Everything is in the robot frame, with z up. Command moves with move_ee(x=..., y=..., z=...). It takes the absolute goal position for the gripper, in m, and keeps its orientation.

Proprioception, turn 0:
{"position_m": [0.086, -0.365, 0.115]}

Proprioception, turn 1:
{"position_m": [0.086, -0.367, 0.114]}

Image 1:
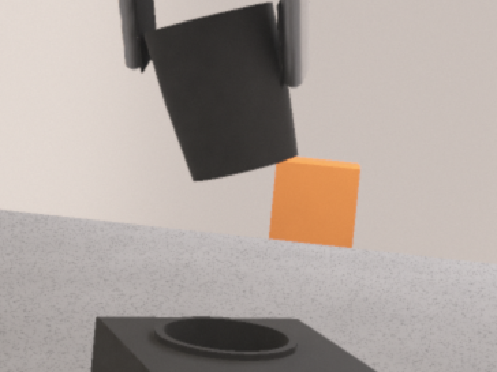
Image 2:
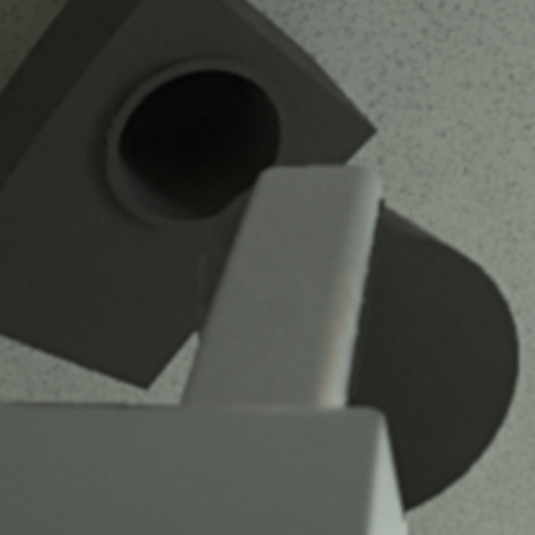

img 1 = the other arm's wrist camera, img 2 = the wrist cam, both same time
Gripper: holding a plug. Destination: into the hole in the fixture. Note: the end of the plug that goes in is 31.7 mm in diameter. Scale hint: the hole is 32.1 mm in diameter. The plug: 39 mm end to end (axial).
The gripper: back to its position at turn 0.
move_ee(x=0.086, y=-0.365, z=0.115)
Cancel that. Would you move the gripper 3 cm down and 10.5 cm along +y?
move_ee(x=0.086, y=-0.262, z=0.084)
